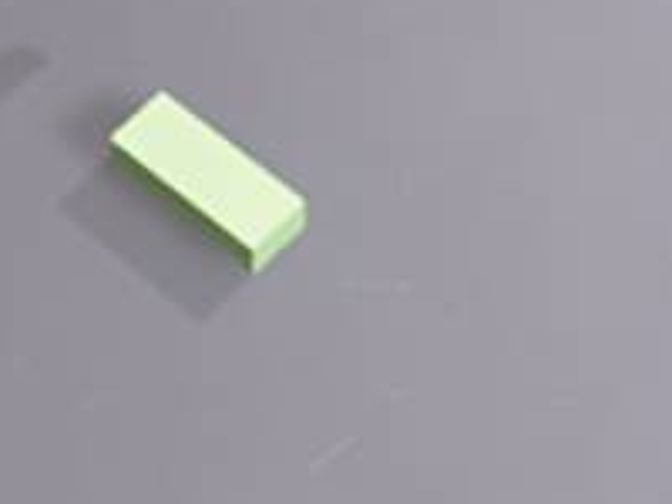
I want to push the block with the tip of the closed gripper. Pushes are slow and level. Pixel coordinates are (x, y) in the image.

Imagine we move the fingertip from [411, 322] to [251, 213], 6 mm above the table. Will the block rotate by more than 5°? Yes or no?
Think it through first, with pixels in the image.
In the image, it goes mostly left.
The center of mass is at [207, 182].
The push's line passes through the center of mass.
Pushing left, through the center of mass, slides it with almost no turn.
Answer: No
